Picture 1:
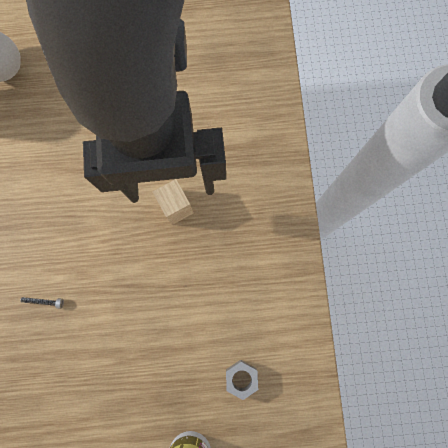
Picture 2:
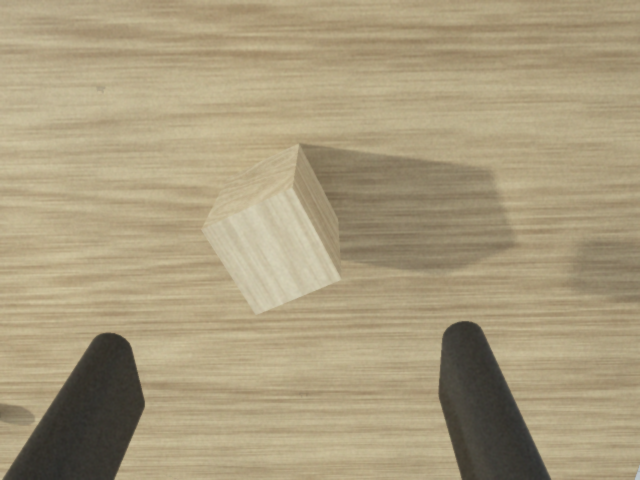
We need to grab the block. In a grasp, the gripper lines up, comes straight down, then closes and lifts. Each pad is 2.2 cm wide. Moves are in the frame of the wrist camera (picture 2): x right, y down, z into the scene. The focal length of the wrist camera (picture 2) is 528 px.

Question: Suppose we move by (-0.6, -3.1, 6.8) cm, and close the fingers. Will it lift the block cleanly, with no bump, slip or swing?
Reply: Yes

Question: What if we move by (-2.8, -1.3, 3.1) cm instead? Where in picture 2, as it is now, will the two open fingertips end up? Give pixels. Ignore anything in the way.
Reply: (73, 292) and (305, 284)

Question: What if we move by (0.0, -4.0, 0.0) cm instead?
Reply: (140, 178) and (438, 167)
